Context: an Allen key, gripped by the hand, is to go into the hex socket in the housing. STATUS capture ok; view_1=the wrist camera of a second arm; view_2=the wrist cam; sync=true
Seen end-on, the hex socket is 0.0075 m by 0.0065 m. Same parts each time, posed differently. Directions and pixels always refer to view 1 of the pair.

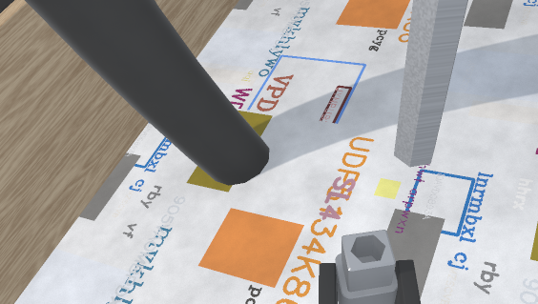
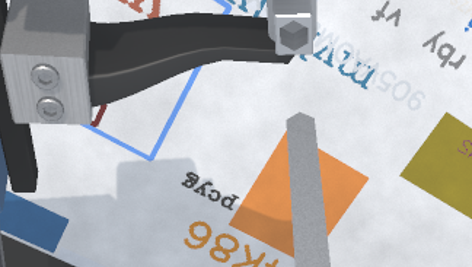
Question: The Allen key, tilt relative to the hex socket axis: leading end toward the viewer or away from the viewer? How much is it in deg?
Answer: 0°

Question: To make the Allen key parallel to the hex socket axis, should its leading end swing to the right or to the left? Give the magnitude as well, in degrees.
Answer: 0°

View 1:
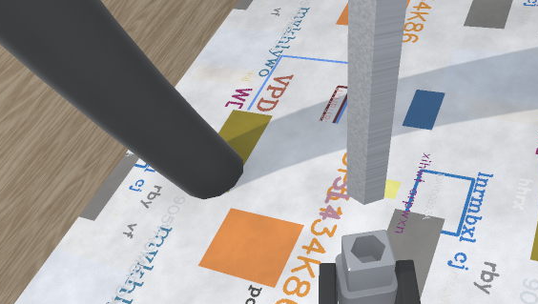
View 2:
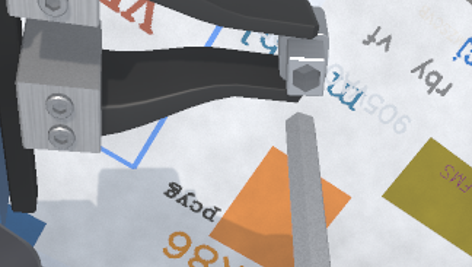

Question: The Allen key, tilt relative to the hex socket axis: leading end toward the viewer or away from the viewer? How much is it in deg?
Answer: 0°

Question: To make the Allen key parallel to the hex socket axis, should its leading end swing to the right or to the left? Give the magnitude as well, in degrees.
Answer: 0°

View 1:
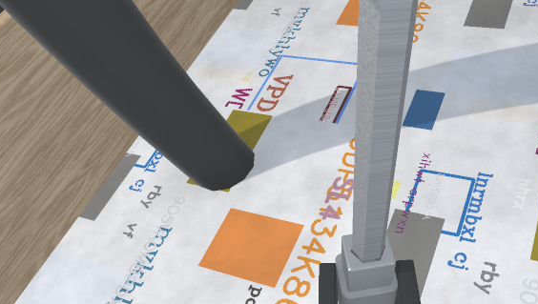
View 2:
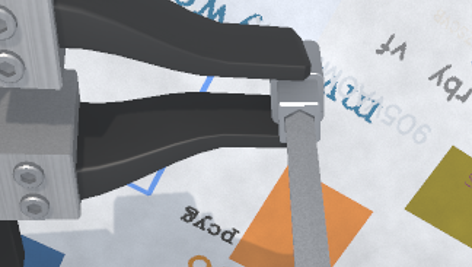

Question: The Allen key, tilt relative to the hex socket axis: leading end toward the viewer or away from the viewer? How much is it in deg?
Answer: 0°

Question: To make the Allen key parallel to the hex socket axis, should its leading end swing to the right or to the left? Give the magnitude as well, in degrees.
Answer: 0°
